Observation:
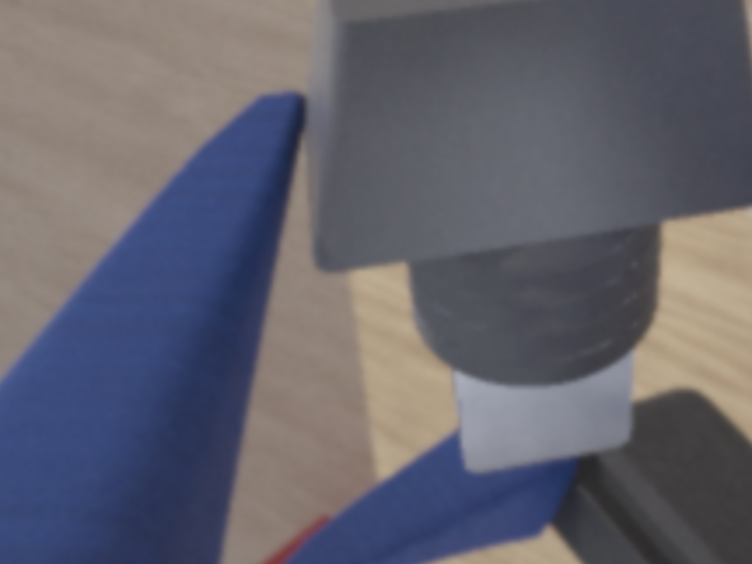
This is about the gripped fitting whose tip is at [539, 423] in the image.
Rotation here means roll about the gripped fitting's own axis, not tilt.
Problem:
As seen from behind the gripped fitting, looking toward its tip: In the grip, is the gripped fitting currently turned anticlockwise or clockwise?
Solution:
anticlockwise
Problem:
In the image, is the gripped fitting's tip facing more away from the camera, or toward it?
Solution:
away
